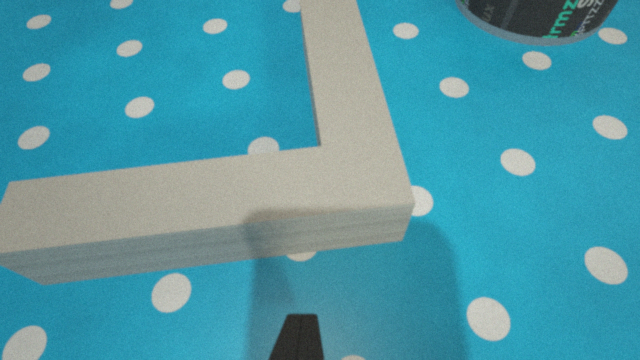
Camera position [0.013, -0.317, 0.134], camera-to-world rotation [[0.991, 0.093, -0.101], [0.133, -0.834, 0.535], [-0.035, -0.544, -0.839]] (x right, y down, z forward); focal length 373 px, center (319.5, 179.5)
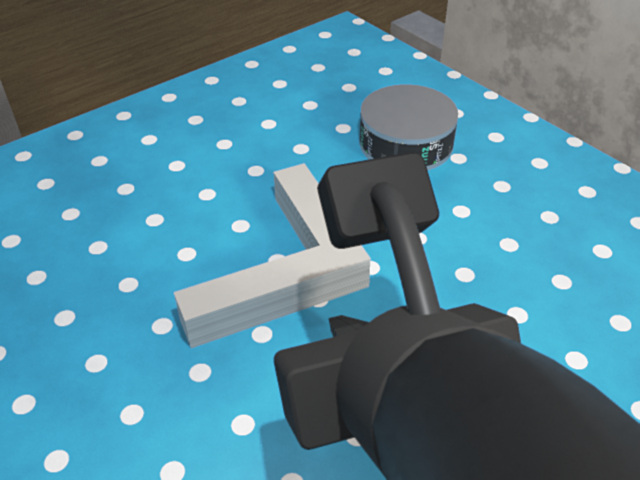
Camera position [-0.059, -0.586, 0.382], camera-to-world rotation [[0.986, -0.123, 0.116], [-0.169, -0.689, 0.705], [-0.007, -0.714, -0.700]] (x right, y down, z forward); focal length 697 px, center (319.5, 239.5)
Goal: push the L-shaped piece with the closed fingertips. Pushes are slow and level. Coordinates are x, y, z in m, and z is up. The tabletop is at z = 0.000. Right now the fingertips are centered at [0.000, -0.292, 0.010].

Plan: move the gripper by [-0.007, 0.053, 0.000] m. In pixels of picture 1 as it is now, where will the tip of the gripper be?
[305, 181]

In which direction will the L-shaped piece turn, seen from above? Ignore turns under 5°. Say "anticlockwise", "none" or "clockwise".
anticlockwise
